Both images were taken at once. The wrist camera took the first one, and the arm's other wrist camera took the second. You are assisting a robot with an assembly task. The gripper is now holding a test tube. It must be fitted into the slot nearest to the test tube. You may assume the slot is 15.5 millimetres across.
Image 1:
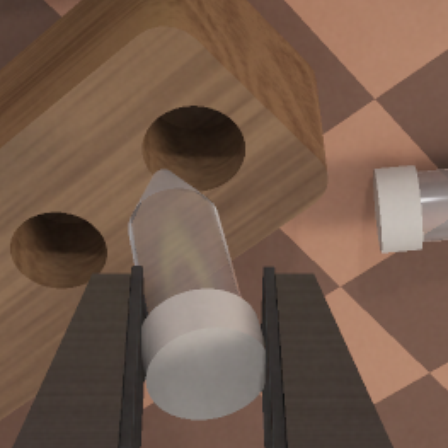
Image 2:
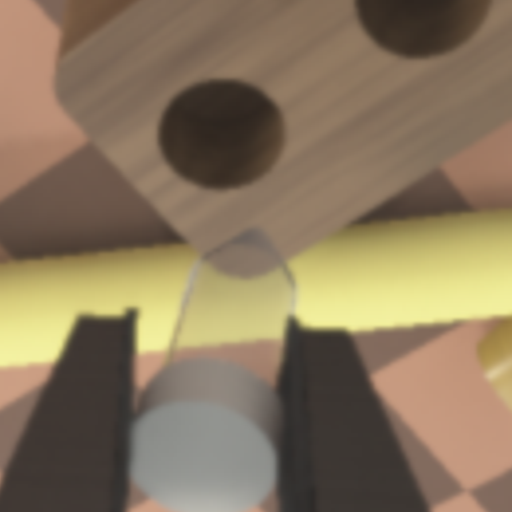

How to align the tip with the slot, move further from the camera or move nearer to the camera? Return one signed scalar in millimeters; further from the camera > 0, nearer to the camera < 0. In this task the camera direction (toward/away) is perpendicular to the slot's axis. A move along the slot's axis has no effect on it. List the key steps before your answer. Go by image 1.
Image 1: tip at (162, 178), slot at (193, 149)
Image 2: tip at (255, 237), slot at (221, 135)
Let g be the gap along the axis, d the offset away from image 1's camera, and s the offset to the right in image 1
s ≈ -4.3 mm
In image 1 it looks 4.0 mm out along the axis: 0.56 g + 0.83 d + 0.02 s = 4.0
In image 2 it looks 11.7 mm out along the axis: 0.5 g - 0.86 d - 0.1 s = 11.7
Solving: g = 14.4 mm, d = -4.8 mm
So: +4.8
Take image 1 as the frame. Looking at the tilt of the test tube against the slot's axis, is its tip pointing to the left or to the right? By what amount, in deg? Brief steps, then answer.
Tip at (162, 178)
30 mm back along its center line: (195, 319)
If it were straight, that would be at (157, 321)
The difference has a component of 38.4 px to the right
At about 8.22 px/mm, that's 38.4 / 8.22 = 4.7 mm
Its rear end leans asin(4.7 / 30) = 9° that way, so its tip points to the left
So: left, 9°
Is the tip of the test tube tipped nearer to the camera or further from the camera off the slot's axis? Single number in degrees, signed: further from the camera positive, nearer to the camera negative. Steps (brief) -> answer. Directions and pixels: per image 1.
Tip at (162, 178)
30 mm back along its center line: (195, 319)
If it were straight, that would be at (157, 321)
The difference has a component of 0.5 px nearer to the camera
At about 6.18 px/mm, that's 0.5 / 6.18 = 0.1 mm
Its rear end leans asin(0.1 / 30) = 0° that way
So: 0
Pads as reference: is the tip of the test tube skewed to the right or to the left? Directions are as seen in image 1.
left
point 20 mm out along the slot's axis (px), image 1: (192, 231)
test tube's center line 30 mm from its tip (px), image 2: (215, 398)
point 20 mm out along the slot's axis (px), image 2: (222, 226)
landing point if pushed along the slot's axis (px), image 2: (253, 172)
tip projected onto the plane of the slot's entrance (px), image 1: (165, 122)
